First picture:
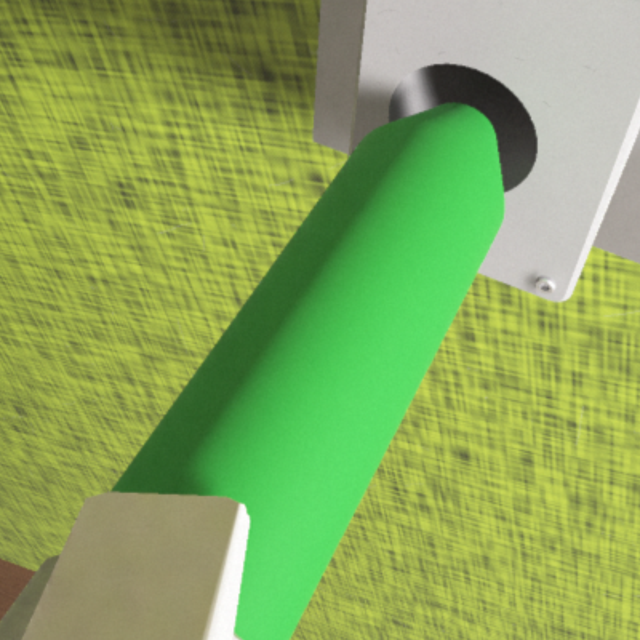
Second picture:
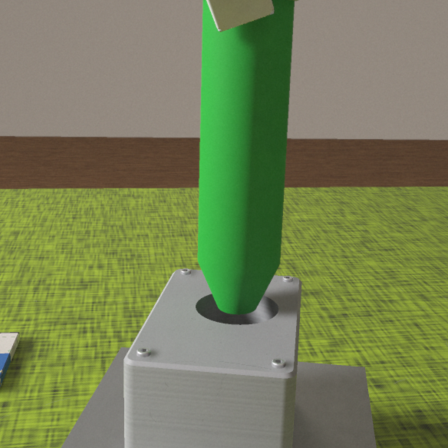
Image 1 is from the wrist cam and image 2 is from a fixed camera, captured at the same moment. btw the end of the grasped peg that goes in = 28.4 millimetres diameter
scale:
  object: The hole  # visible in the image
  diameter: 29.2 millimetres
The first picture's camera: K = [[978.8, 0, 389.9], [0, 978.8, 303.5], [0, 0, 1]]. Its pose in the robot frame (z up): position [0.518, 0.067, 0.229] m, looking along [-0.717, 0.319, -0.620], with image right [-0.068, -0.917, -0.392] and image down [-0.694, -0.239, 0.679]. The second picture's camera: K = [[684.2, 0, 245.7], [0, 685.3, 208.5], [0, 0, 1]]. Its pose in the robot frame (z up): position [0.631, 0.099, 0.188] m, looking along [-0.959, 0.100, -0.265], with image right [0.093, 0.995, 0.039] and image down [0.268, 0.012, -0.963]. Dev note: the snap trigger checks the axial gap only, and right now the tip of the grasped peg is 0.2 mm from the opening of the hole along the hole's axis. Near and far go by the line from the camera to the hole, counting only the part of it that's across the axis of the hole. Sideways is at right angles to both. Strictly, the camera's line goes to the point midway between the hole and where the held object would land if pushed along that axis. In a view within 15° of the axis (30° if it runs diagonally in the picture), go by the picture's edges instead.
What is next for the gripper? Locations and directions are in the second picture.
It's lined up and straight, so guide it straight in.
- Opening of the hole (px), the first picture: x=461, y=133
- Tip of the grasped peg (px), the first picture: x=460, y=134
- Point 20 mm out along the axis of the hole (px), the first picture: x=420, y=200
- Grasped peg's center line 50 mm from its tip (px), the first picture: x=346, y=322
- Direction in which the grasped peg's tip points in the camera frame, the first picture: [0.39, -0.68, 0.62]
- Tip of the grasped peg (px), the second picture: x=237, y=306
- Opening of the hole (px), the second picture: x=237, y=306
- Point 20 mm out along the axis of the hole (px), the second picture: x=239, y=252
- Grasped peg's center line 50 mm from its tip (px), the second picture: x=242, y=166
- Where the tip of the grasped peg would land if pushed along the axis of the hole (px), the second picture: x=237, y=306
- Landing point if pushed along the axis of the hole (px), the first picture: x=461, y=134
